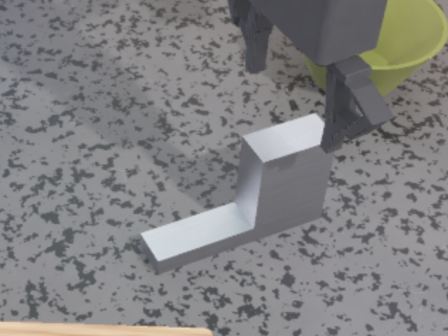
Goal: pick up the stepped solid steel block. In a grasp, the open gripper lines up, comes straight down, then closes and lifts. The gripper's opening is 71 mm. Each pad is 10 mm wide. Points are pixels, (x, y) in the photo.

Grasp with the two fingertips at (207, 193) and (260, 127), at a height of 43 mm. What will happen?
A finger catches its edge, and pushes it aside.
